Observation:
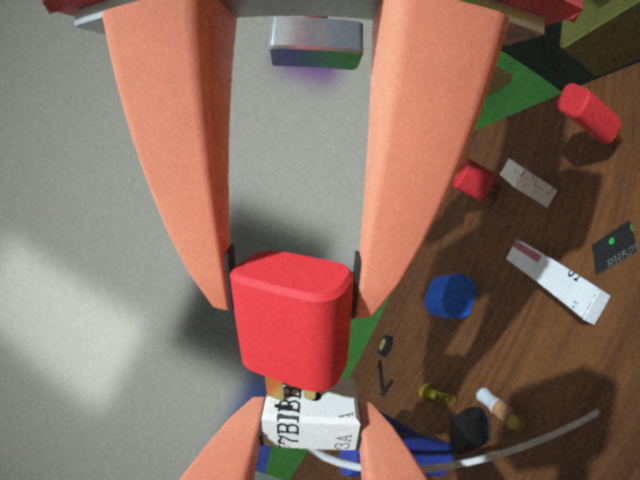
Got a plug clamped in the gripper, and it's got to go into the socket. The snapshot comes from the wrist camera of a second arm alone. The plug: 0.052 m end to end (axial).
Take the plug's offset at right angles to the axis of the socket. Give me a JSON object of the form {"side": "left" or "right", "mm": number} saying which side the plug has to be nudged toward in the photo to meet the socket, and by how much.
{"side": "right", "mm": 1.2}
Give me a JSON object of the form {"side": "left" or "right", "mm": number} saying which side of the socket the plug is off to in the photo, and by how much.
{"side": "left", "mm": 1.2}
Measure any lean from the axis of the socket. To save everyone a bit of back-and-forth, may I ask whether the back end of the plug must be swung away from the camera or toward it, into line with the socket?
Away
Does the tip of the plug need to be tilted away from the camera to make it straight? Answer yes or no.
no
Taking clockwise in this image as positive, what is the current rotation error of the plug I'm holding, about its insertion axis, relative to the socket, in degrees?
+22°
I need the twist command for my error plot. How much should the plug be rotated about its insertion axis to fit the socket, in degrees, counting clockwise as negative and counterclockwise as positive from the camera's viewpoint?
22°
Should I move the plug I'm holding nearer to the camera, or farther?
I should move it nearer.
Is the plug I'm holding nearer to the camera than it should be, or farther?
It's farther than it should be.
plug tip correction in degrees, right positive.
-2
